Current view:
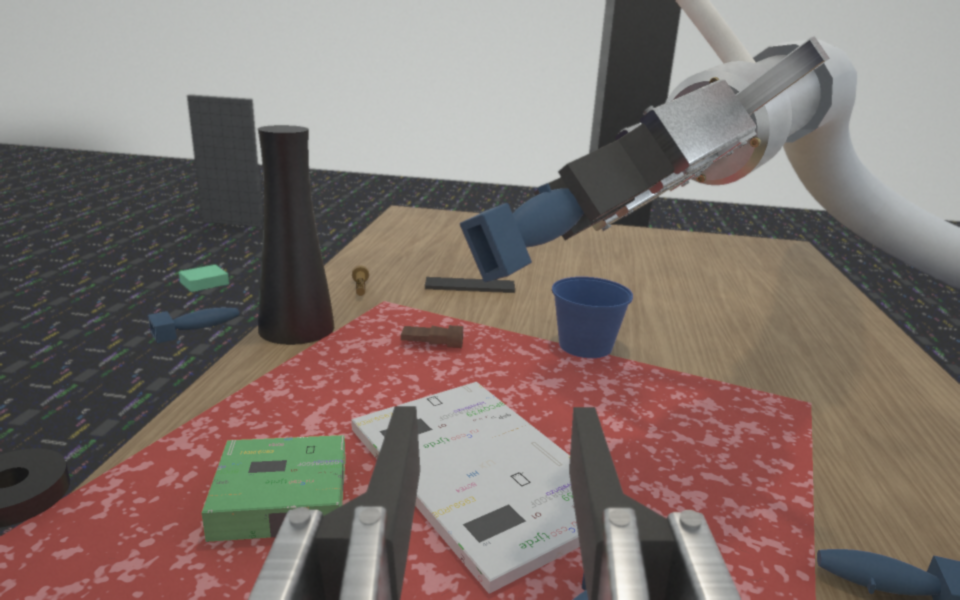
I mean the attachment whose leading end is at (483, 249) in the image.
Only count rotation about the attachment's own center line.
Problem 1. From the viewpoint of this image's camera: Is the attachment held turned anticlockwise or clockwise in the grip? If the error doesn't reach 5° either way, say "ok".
Clockwise

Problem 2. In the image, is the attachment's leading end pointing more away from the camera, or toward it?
Toward
